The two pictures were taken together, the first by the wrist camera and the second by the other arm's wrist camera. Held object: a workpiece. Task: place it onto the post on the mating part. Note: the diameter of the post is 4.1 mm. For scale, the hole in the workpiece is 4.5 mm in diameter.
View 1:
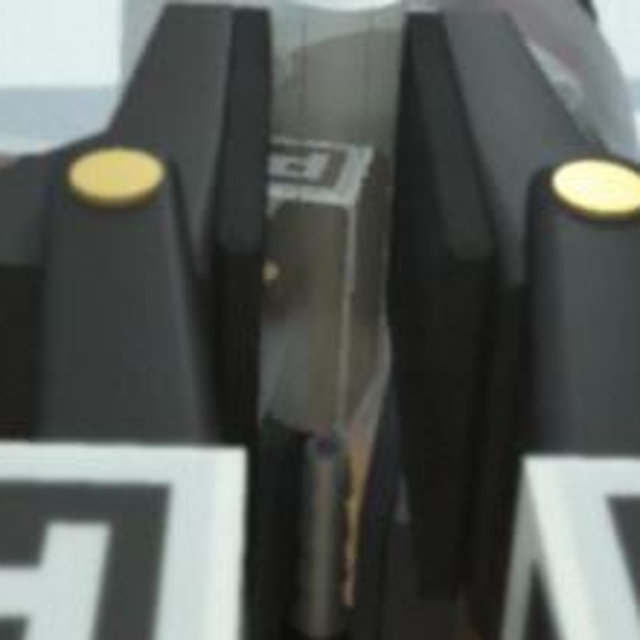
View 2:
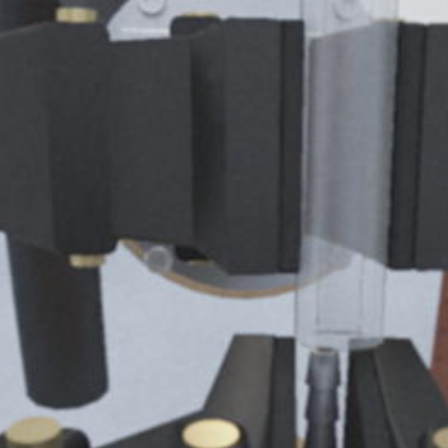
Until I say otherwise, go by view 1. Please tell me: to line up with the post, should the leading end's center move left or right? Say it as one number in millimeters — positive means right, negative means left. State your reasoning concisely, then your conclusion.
Leading end at [319, 394], post at [327, 446]
Gap along the axis ≈ 2.1 mm
Pushed straight on, it lands at [318, 417]
Its miss has a component of 10.2 px left
Scale that way ≈ 13.05 px/mm
Offset = 10.2 / 13.05 = 0.8 mm
Final answer: 0.8

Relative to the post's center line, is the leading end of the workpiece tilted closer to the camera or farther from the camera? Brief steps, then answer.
Leading end at [319, 394]
30 mm back along its center line: [336, 43]
If it were straight, that would be at [333, 36]
The difference has a component of 6.6 px closer to the camera
At about 5.5 px/mm, that's 6.6 / 5.5 = 1.2 mm
Its rear end leans asin(1.2 / 30) = 2° that way, so its leading end points farther from the camera
Final answer: farther

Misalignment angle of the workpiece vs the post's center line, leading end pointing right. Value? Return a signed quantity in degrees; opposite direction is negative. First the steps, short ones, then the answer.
Leading end at [319, 394]
30 mm back along its center line: [336, 43]
If it were straight, that would be at [333, 36]
The difference has a component of 3.7 px right
At about 14.43 px/mm, that's 3.7 / 14.43 = 0.3 mm
Its rear end leans asin(0.3 / 30) = 1° that way, so its leading end points left
Final answer: -1

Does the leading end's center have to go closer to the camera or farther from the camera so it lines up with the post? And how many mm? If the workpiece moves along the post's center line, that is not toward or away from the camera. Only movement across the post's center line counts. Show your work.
View 1: leading end at [319, 394], post at [327, 446]
View 2: leading end at [338, 340], post at [324, 349]
Let g be the gap along the axis, d the offset away from view 1's camera, and s the offset to the right in view 1
s ≈ -0.8 mm
In view 1 it looks 3.8 mm out along the axis: 0.78 g + 0.62 d = 3.8
In view 2 it looks 1.0 mm out along the axis: 0.95 g - 0.3 d - 0.06 s = 1.0
Solving: g = 2.1 mm, d = 3.5 mm
Final answer: closer, 3.5 mm
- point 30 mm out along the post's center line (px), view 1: [342, 84]
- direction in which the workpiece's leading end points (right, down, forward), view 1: [-0.03, 0.92, 0.39]
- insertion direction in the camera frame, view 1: [-0.02, 0.94, 0.35]
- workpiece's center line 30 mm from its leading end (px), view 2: [347, 40]
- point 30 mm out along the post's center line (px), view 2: [336, 63]
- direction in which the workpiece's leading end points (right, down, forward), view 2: [-0.01, 0.97, 0.26]
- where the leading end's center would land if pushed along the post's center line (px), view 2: [337, 359]

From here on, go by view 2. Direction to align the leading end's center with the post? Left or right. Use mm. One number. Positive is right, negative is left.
-1.4

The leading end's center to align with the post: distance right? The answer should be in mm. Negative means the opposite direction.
-1.4

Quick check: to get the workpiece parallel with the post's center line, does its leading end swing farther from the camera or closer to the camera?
farther

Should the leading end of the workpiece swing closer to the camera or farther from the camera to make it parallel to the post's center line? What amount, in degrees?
farther, 2°
